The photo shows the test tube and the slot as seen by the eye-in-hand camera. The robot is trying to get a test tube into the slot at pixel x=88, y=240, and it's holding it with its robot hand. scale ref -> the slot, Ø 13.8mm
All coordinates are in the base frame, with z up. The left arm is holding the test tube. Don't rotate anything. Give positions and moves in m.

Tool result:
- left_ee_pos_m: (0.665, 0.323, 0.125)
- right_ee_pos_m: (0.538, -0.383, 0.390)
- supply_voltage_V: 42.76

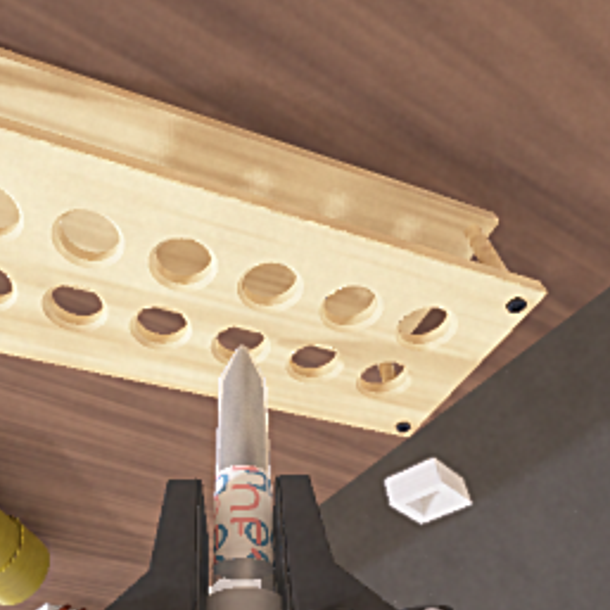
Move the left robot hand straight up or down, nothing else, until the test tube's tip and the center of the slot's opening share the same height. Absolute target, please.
(0.665, 0.323, 0.120)
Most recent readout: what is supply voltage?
42.76 V
